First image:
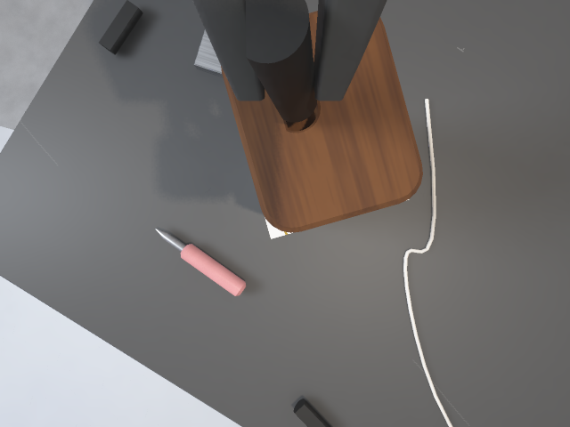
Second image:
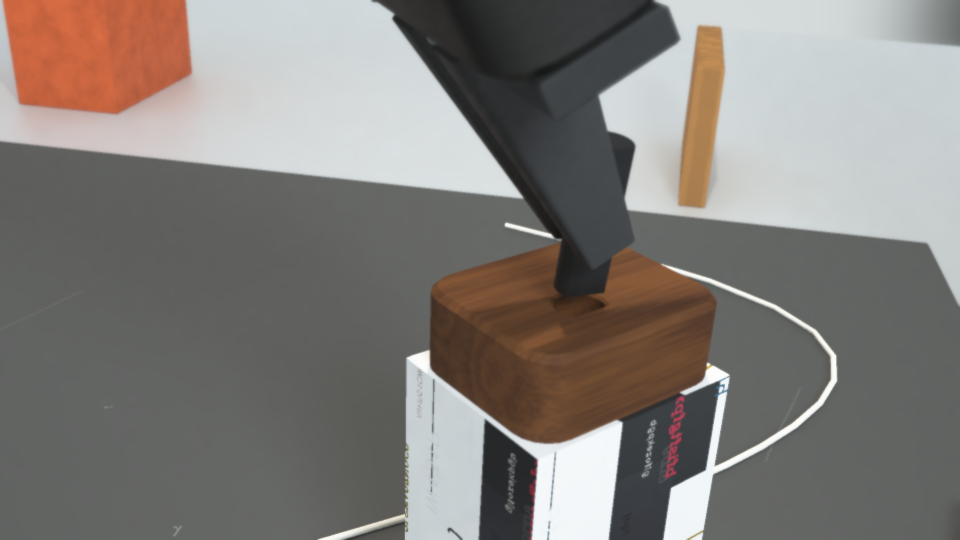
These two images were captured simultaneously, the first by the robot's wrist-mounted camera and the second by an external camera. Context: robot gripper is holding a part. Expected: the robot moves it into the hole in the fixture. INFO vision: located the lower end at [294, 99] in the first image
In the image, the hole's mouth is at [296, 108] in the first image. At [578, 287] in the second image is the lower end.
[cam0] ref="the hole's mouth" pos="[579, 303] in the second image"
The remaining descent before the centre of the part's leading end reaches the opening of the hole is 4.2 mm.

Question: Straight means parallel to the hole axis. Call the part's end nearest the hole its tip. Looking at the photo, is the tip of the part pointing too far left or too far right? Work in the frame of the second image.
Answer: It's pointing too far left.

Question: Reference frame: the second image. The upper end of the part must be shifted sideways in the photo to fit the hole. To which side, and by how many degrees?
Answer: Left, 5°

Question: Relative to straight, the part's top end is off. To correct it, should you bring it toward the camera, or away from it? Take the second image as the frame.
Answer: away

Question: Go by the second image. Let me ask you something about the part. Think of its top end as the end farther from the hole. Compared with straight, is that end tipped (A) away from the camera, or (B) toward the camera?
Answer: B

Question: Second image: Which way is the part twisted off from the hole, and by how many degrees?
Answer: Clockwise, 16°

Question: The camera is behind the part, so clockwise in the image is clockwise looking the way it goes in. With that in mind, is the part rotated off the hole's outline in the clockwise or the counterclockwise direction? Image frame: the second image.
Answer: It's rotated off in the clockwise direction.

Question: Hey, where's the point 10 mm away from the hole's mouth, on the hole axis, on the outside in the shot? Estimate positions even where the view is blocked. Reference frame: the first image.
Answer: [296, 93]

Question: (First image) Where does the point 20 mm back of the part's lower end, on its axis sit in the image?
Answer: [283, 64]

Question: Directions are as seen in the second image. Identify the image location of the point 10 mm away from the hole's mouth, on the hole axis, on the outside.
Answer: [583, 261]

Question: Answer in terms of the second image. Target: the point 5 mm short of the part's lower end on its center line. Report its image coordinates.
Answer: [583, 267]

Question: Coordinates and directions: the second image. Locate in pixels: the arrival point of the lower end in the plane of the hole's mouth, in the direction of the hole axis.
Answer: [577, 305]

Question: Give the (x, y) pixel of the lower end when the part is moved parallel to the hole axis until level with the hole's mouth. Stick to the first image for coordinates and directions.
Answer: [294, 105]
